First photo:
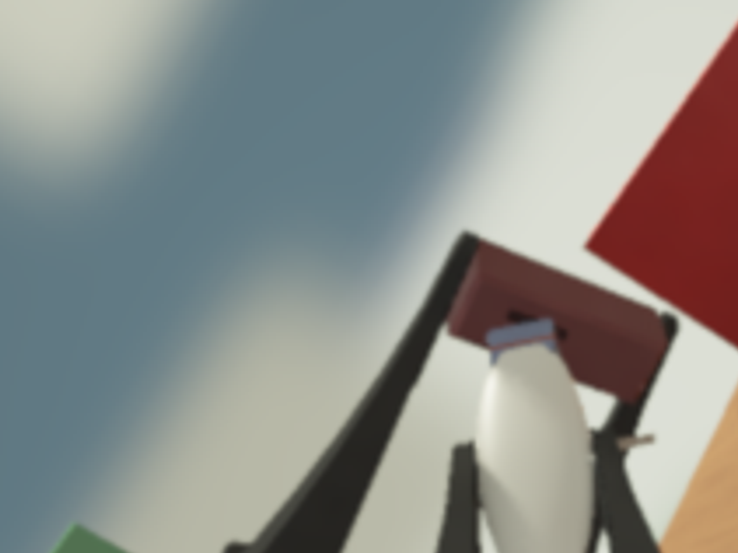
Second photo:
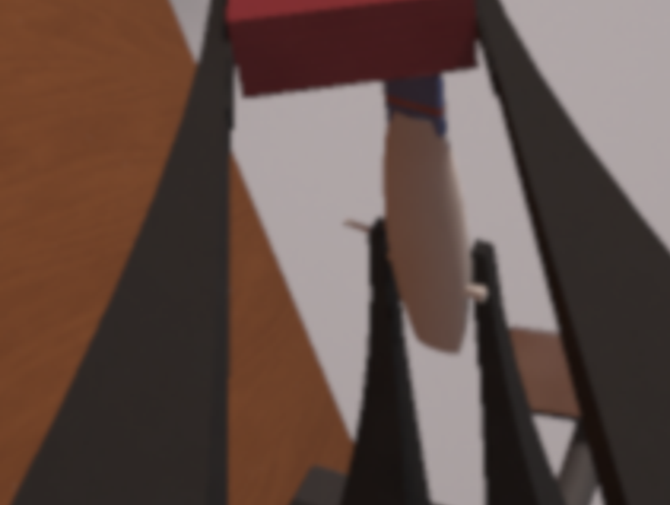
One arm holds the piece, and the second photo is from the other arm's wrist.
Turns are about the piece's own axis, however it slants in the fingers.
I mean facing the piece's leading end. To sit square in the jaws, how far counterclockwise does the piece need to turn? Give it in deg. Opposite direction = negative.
7
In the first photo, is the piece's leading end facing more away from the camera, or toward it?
Away
